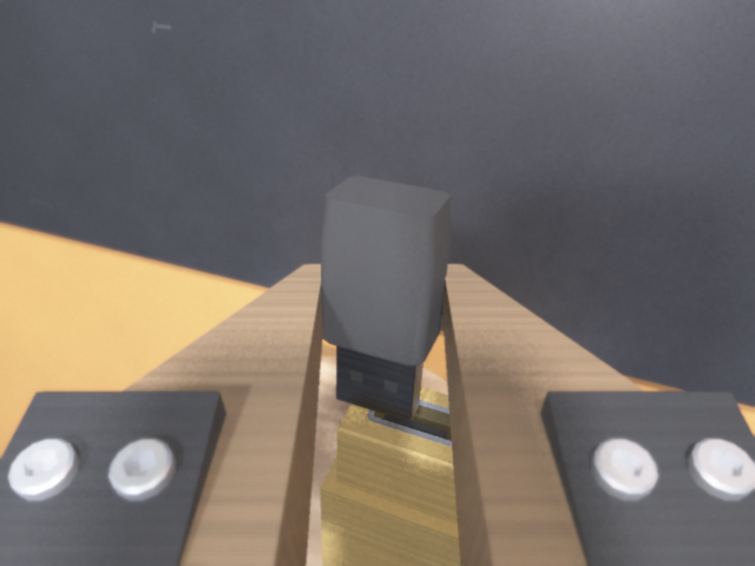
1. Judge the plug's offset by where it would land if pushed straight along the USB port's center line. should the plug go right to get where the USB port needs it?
yes
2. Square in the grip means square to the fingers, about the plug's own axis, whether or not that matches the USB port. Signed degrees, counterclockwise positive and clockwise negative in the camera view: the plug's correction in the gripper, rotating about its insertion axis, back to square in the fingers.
21°
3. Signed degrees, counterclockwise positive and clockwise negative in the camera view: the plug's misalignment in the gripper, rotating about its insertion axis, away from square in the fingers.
-21°
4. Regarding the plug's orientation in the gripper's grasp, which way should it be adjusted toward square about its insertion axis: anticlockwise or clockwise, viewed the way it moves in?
Anticlockwise
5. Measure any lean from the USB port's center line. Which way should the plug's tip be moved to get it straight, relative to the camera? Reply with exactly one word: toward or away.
away
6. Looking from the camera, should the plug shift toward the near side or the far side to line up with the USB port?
Near side
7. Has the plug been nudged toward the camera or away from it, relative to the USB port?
Away from it
